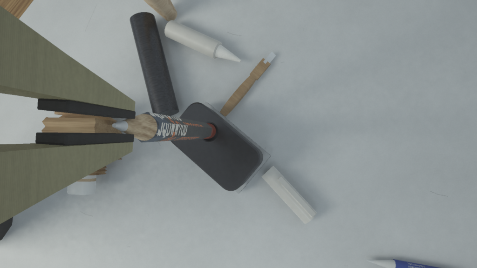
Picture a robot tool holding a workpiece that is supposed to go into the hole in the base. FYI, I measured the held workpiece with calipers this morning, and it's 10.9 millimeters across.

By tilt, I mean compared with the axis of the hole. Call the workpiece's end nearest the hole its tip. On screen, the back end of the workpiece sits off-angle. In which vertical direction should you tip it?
Up

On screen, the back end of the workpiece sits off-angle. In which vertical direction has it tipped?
Down

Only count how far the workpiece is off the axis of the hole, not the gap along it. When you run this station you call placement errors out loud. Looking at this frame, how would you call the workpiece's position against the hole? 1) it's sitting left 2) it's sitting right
2

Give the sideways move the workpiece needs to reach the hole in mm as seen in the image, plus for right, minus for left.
-2.1 mm

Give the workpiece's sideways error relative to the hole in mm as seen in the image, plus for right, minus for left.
+2.1 mm

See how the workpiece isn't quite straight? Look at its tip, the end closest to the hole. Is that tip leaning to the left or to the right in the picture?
Left
